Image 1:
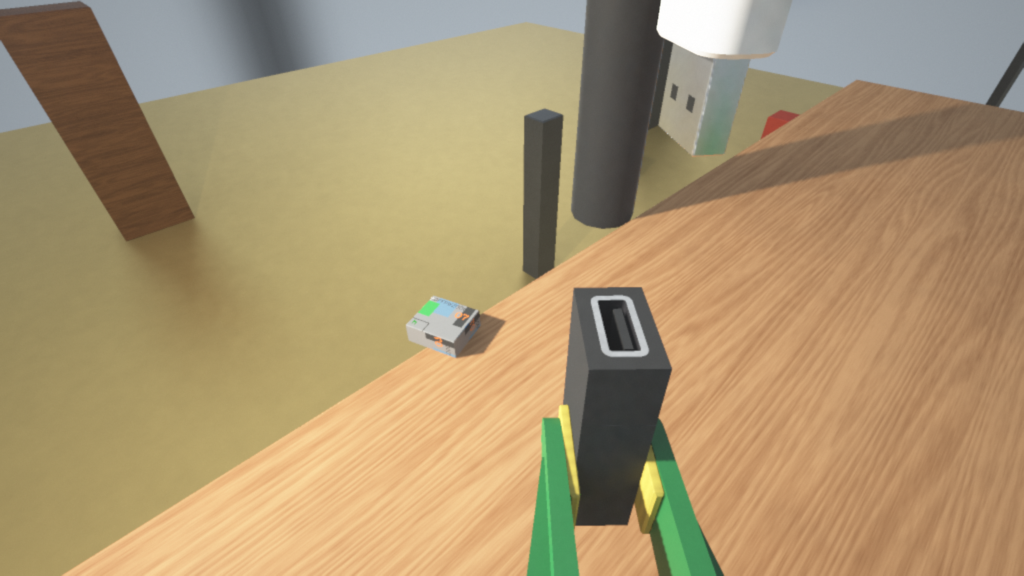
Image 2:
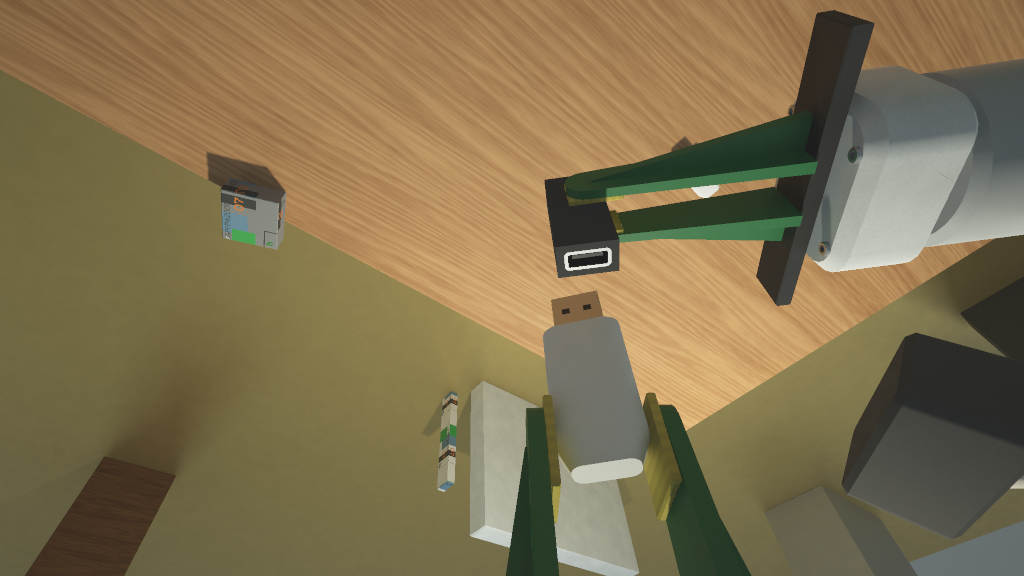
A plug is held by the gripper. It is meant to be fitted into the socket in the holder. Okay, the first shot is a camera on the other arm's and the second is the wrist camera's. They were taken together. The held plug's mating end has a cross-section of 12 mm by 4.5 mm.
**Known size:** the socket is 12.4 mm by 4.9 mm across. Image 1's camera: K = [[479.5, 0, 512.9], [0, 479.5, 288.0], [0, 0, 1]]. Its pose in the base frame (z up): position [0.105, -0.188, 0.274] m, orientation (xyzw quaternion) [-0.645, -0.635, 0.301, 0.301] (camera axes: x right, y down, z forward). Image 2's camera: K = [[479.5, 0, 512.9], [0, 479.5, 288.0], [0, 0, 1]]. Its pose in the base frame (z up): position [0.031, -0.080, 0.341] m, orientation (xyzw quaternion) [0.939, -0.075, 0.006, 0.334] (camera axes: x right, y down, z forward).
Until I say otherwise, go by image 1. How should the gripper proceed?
Turn the plug 6.3° clockwise, as seen from its back end. Move the plug 4.8 mm left and 9.0 mm toward the camera. Then push it straight in.
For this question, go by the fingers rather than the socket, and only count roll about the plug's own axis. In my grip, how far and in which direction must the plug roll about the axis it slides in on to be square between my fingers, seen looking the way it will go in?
13.7° clockwise
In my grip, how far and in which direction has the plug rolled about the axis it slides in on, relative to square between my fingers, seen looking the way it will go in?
13.7° counterclockwise
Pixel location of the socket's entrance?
(618, 324)
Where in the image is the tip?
(689, 140)
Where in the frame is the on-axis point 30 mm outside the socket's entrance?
(649, 140)
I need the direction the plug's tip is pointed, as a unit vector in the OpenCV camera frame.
[0.00, 0.80, 0.61]
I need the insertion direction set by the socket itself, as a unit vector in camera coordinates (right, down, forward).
[0.00, 0.80, 0.61]
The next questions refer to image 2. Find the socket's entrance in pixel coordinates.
(587, 259)
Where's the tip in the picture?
(575, 300)
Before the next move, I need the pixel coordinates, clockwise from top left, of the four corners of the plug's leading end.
(550, 299), (596, 289), (599, 302), (553, 311)
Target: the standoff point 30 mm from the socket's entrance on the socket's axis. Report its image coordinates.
(604, 325)
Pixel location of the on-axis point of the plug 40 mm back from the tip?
(600, 434)
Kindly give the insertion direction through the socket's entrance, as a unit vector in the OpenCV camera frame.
[-0.02, -0.63, 0.78]
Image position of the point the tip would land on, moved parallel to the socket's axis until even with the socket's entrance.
(563, 242)
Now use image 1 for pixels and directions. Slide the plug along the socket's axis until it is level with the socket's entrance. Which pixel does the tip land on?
(654, 296)
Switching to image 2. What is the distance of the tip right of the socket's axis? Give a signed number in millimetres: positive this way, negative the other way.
-6.0
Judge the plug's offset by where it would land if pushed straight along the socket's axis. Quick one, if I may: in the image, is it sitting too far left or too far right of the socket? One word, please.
left
